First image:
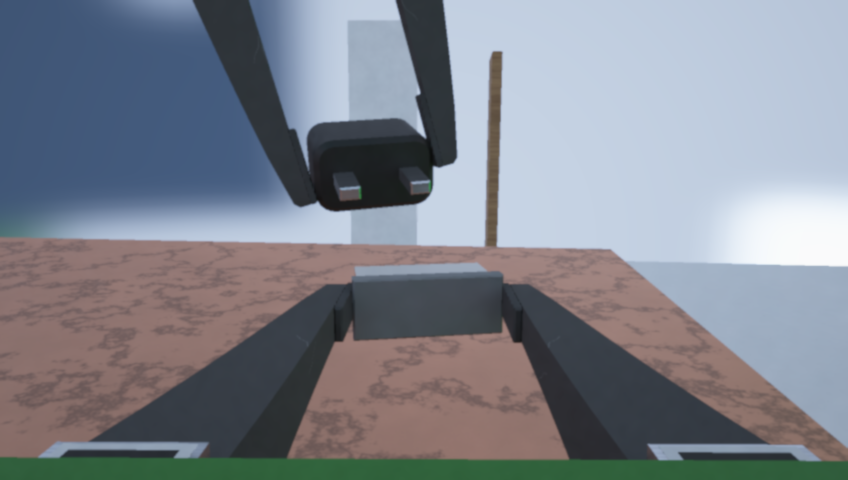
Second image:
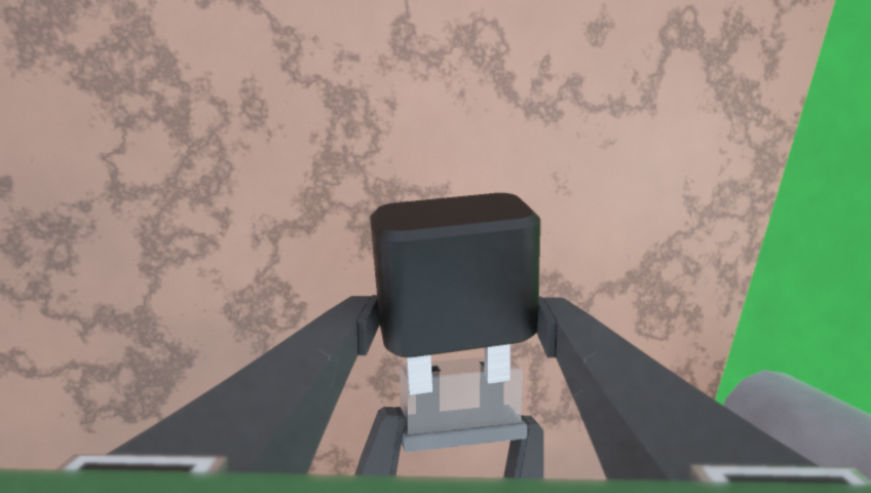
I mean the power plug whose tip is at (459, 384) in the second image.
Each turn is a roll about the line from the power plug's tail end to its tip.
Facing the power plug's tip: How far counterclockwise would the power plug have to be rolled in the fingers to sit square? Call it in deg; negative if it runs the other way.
12.3
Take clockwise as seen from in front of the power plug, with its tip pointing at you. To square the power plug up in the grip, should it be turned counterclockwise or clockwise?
Counterclockwise
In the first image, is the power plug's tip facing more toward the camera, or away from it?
Toward
